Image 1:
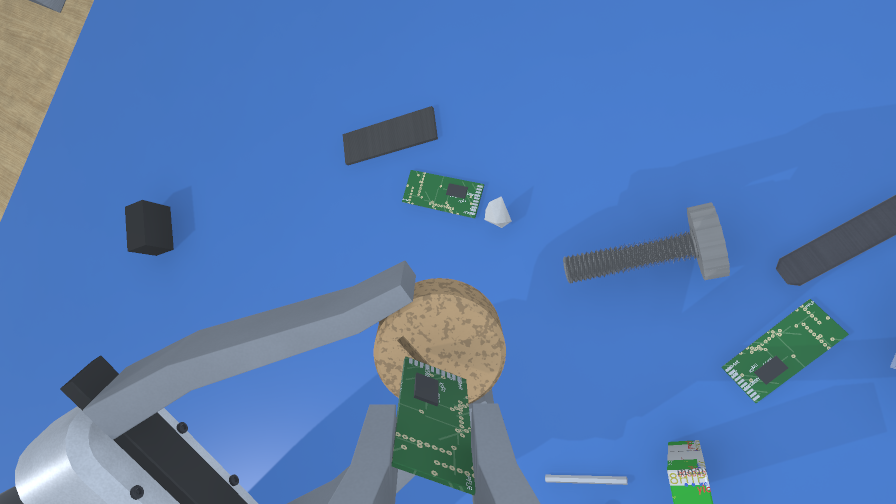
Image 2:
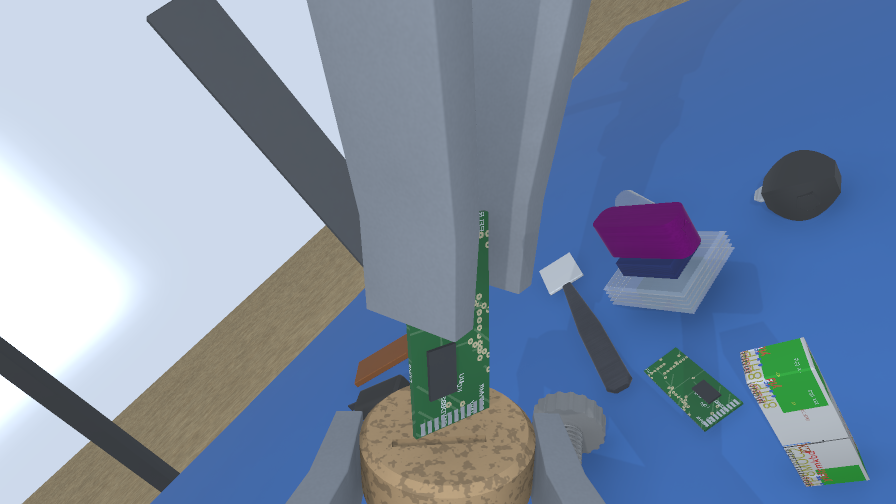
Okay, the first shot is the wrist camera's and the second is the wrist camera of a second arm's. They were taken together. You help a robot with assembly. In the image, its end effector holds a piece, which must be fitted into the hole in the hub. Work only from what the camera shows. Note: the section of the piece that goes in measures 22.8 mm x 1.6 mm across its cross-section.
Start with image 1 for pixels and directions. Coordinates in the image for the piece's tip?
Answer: (435, 369)
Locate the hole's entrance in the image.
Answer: (421, 361)
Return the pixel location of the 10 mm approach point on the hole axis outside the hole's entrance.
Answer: (421, 377)
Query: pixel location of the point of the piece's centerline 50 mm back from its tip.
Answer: (433, 466)
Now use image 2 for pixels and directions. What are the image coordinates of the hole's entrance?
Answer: (439, 440)
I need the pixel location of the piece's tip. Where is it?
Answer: (452, 421)
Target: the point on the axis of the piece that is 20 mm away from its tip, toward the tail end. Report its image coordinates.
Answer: (450, 353)
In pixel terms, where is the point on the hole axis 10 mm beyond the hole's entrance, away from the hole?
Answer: (439, 408)
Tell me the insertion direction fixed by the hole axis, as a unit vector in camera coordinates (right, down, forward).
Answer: [-0.01, 0.94, 0.35]
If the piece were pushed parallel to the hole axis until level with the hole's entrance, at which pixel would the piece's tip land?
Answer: (452, 432)
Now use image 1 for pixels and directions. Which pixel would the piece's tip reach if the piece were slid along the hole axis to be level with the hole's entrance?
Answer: (435, 364)
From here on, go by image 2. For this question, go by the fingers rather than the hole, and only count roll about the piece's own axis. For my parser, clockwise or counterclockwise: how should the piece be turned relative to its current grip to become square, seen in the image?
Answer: counterclockwise
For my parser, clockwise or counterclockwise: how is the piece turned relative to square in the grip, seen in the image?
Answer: clockwise
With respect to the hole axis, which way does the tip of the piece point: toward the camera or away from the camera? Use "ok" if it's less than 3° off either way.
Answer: ok
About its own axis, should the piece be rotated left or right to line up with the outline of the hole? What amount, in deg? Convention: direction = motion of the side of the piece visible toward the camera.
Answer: Left, 28°
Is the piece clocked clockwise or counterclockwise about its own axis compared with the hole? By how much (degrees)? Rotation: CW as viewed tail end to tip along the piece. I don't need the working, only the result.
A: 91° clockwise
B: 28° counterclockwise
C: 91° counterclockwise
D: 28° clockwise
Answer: B
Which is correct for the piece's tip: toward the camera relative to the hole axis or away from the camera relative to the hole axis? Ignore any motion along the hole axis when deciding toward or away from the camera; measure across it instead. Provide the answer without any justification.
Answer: Away
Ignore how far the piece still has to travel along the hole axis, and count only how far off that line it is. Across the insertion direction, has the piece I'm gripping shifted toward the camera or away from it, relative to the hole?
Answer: It has shifted away from the camera.
